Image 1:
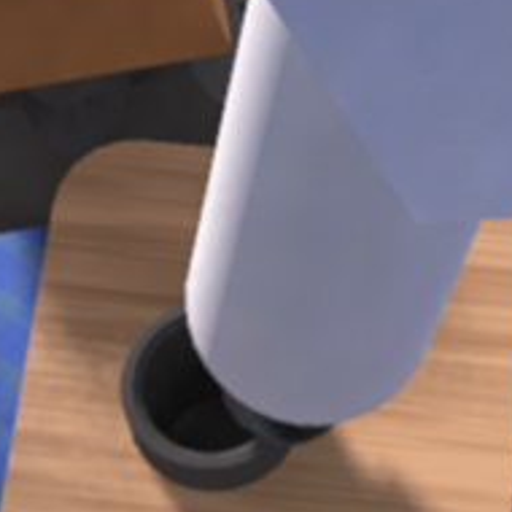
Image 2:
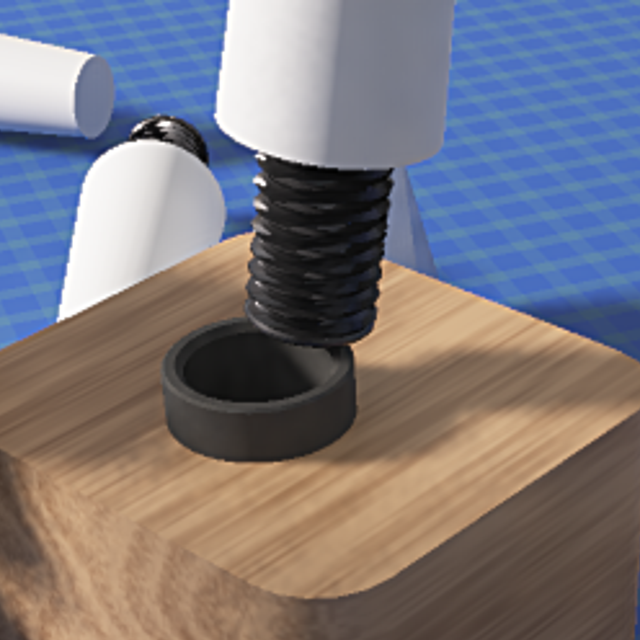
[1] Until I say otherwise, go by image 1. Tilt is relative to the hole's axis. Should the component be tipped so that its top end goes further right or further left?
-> left

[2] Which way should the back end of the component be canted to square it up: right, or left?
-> It should be canted left.

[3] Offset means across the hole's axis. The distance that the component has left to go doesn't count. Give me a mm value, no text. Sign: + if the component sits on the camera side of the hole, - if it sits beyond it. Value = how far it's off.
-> 1.9

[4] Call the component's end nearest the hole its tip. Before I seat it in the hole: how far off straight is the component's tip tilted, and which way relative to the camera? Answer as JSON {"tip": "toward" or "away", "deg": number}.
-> {"tip": "away", "deg": 5.9}

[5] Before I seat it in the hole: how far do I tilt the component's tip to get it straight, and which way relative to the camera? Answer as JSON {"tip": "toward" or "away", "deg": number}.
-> {"tip": "toward", "deg": 5.9}

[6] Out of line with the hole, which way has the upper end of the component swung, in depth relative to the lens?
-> Toward the lens

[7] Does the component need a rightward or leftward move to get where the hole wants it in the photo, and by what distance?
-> Leftward, 9.0 mm

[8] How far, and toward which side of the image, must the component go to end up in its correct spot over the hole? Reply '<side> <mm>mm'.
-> left 9.0mm

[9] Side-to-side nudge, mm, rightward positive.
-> -9.0 mm
